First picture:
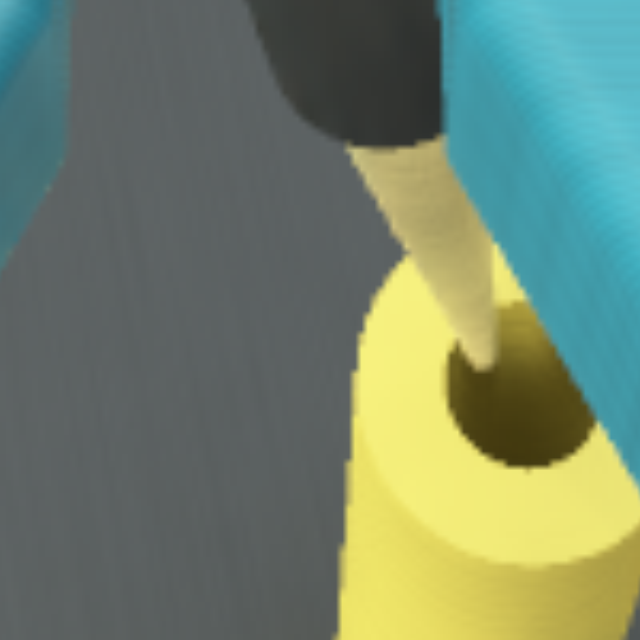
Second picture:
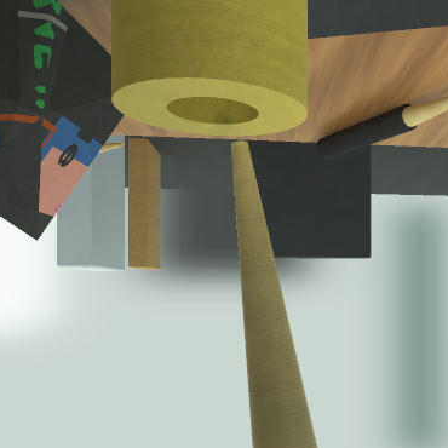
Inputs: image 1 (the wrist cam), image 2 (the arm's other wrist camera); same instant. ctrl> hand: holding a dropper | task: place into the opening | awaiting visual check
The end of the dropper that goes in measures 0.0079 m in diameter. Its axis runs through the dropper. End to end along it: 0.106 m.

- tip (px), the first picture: (482, 352)
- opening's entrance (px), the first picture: (523, 383)
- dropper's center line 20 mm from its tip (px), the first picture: (442, 215)
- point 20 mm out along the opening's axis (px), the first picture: (550, 246)
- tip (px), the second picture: (239, 143)
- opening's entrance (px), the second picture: (213, 111)
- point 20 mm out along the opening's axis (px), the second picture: (213, 322)
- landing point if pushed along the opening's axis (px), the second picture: (239, 113)
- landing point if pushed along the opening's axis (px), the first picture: (479, 370)
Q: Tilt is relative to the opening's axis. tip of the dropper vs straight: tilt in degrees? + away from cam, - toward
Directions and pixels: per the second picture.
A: +2°
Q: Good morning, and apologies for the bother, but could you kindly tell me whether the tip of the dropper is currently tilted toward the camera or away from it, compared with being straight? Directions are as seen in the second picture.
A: Away
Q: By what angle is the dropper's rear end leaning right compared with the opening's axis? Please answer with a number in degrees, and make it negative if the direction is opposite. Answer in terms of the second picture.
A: 8
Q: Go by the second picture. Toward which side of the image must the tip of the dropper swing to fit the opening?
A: Right
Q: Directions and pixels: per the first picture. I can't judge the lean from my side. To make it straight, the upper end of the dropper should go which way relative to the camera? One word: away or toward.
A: away
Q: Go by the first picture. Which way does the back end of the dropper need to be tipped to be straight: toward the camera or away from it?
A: The back end needs to be tipped away from the camera.
